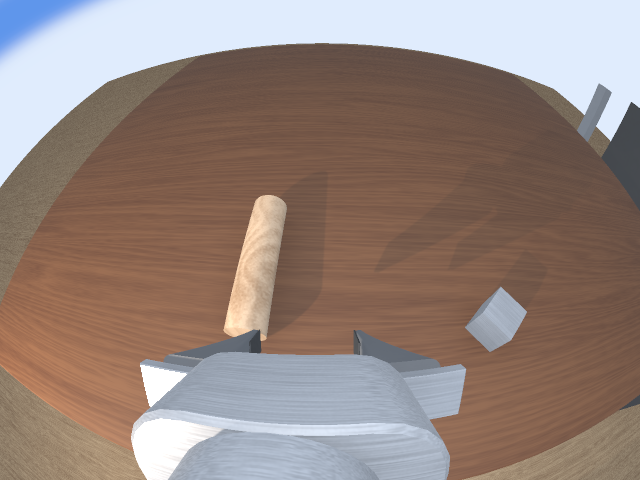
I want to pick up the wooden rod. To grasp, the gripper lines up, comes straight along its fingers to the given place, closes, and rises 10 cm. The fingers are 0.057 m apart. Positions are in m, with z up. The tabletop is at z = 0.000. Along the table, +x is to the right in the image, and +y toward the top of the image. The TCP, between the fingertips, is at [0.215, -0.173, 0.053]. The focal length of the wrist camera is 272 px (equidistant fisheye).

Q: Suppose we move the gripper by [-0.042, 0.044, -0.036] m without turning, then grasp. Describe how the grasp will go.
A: It's held firmly, and lifts cleanly.

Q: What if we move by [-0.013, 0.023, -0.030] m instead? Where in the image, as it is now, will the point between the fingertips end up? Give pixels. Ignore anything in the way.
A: [291, 323]

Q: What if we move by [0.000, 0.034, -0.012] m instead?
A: [308, 300]

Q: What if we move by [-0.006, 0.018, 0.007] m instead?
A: [296, 310]

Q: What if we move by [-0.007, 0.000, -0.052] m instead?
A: [301, 359]

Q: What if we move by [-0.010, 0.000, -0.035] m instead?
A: [296, 354]

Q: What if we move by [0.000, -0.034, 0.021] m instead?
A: [303, 393]

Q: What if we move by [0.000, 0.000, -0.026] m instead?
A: [308, 351]

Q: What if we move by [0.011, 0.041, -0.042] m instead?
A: [323, 307]
